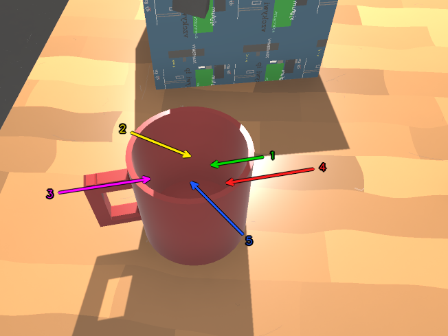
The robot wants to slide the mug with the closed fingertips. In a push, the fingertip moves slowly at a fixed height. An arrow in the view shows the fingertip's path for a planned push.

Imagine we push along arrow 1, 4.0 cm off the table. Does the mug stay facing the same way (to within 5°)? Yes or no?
No
